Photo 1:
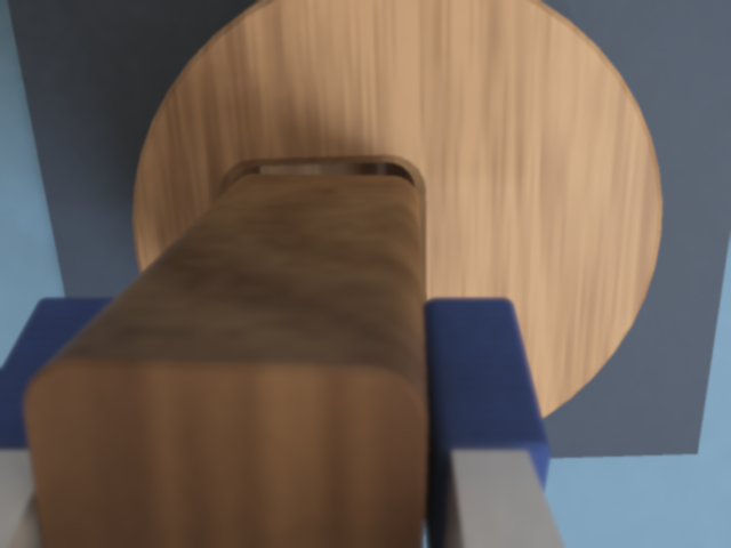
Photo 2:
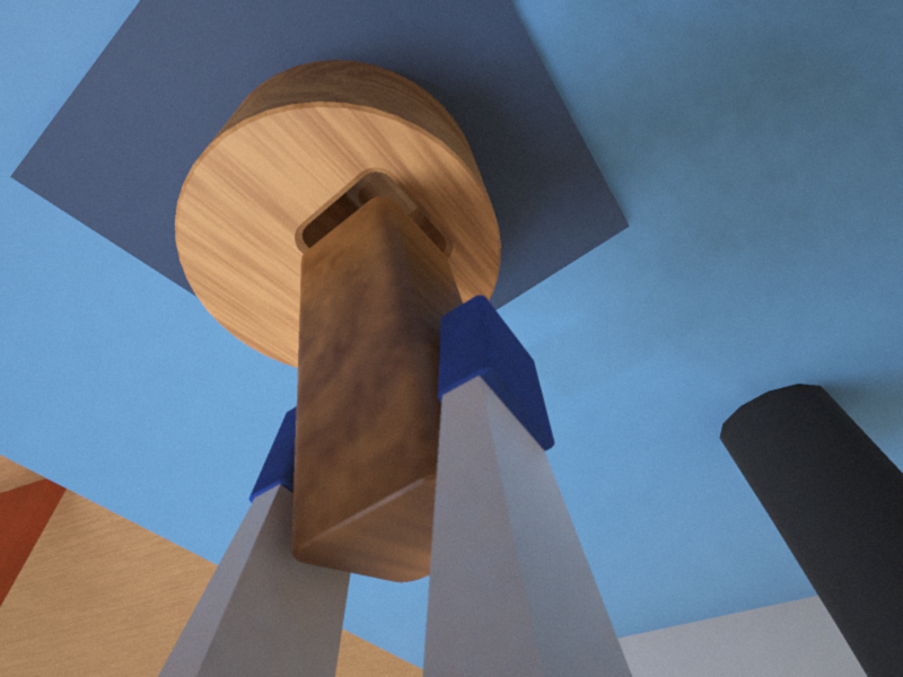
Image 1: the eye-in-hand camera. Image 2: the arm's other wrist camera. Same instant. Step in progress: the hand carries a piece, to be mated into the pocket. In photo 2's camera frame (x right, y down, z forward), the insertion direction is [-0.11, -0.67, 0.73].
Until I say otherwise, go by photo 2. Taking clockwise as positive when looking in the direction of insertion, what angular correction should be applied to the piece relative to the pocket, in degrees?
-2°
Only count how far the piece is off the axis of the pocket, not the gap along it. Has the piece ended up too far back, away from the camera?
Yes
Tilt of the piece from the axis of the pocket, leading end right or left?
left
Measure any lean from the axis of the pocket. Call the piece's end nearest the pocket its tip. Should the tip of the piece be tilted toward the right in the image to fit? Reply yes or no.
yes
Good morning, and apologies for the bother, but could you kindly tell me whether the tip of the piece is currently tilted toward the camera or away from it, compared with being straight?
Toward
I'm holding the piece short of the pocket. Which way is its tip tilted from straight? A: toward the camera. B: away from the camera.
A
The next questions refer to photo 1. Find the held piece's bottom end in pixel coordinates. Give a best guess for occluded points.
[324, 266]
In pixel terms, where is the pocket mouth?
[325, 255]
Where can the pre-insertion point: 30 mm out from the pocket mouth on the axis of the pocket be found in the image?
[314, 349]
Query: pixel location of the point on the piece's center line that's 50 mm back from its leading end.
[266, 433]
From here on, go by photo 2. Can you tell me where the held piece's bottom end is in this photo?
[377, 262]
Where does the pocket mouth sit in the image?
[375, 244]
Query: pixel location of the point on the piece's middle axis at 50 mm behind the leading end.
[407, 441]
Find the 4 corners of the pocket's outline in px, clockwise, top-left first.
[293, 239], [378, 166], [453, 249], [373, 306]
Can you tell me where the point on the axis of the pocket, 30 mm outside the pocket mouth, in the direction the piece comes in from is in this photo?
[373, 323]
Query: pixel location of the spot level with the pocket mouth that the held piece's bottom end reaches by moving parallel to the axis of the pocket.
[378, 247]
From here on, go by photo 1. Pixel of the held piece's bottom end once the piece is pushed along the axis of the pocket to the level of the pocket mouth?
[326, 249]
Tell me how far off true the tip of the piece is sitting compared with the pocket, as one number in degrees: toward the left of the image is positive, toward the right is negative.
-4°
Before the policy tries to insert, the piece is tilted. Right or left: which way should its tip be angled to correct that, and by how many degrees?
Left, 4 degrees
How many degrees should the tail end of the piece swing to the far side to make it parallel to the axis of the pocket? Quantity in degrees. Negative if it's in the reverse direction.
5
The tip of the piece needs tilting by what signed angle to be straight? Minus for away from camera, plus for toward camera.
+5°
